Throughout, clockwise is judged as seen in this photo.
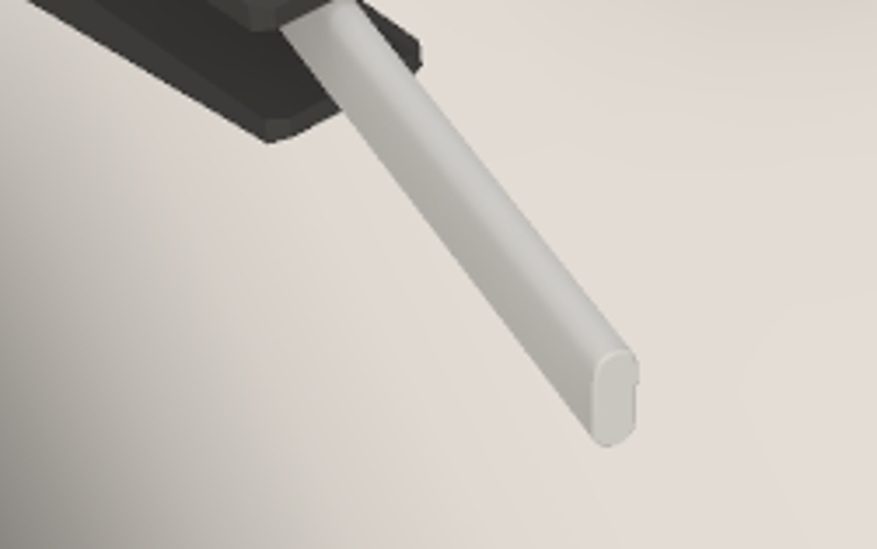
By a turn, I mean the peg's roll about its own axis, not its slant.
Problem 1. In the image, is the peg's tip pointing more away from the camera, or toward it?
toward
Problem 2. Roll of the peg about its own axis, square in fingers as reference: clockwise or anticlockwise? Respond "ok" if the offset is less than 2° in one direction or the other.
clockwise
